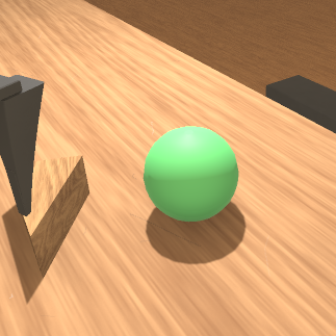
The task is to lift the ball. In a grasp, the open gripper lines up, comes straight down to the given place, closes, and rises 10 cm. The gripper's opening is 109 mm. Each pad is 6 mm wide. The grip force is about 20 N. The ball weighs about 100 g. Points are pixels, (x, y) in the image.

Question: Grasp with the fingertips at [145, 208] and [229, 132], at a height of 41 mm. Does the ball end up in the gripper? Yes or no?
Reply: Yes
